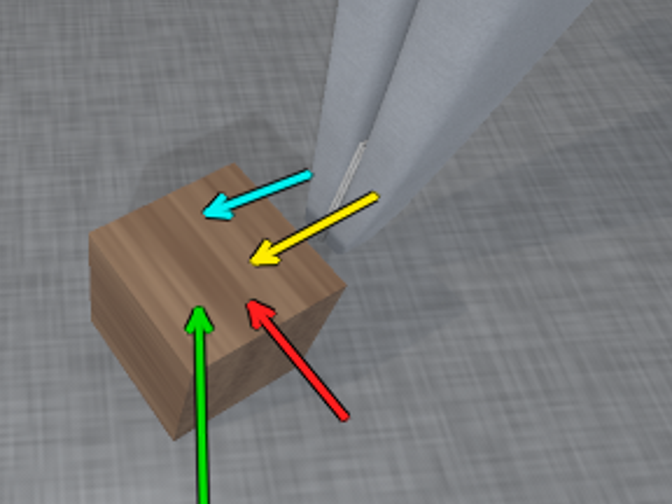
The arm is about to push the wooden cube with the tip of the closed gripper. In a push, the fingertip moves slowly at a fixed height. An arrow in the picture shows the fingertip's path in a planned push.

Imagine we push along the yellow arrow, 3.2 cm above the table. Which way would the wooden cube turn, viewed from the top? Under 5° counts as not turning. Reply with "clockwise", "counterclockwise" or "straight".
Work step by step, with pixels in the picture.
The push goes from (374, 196) to (255, 260).
In the picture, it goes mostly left.
The center of mass is at (203, 305). Projected to the push's height, it's at (207, 286).
The push's line passes through the center of mass.
Pushing left, through the center of mass, slides it with almost no turn.
Answer: straight
